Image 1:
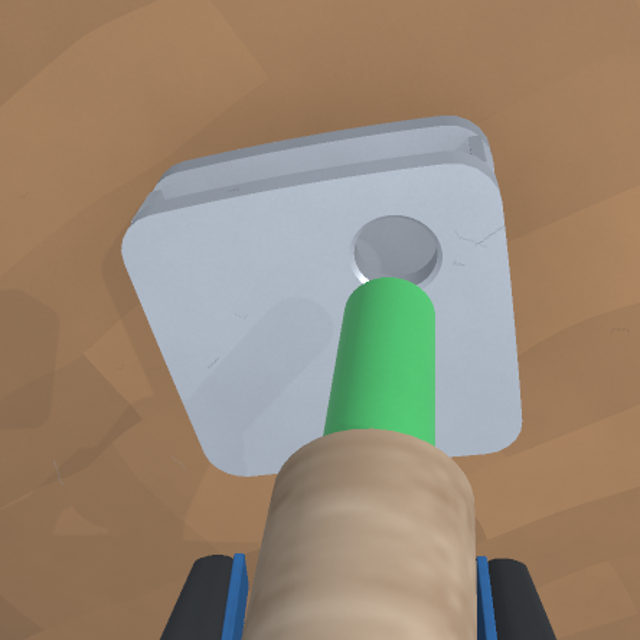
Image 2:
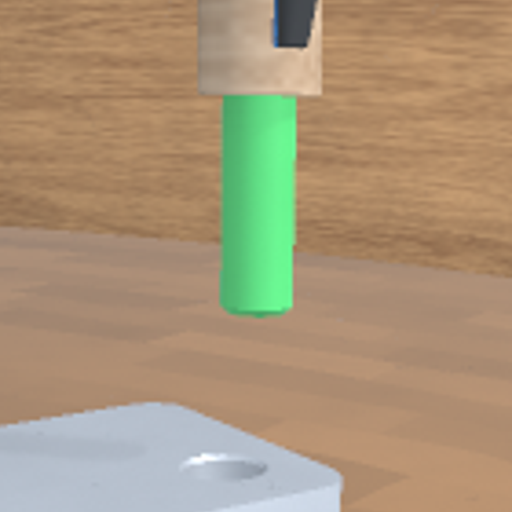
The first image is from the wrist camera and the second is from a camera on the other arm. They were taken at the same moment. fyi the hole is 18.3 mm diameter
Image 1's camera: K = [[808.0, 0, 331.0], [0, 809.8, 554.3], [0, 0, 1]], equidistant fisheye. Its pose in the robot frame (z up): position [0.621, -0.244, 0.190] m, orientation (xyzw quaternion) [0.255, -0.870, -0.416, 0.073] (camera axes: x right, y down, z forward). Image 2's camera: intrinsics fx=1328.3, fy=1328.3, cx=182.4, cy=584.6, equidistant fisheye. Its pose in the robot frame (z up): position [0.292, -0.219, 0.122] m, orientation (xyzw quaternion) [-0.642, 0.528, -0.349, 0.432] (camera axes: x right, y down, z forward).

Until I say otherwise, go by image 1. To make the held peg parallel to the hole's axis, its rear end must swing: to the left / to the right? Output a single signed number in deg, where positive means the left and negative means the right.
-1
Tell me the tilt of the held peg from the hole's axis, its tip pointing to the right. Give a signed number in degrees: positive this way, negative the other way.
1
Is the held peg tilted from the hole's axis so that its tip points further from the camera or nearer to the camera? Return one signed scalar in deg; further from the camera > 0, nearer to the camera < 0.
1
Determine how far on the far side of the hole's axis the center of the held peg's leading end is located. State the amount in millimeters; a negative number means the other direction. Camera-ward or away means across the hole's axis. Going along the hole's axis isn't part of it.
-7.8
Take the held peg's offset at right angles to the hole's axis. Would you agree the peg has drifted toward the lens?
Yes
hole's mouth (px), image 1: (395, 256)
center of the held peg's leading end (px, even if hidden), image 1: (390, 312)
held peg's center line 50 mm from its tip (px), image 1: (372, 512)
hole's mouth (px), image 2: (223, 467)
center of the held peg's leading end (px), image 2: (255, 312)
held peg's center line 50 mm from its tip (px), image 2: (259, 88)
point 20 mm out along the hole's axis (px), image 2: (223, 382)
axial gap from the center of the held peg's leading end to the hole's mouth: 35.3 mm
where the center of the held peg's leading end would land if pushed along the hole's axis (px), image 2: (254, 463)
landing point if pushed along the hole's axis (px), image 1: (394, 224)
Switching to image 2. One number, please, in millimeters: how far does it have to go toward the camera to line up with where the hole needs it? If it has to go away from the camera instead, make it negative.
+3.3 mm
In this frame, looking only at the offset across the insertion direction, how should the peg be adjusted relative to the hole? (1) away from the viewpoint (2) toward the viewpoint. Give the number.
2
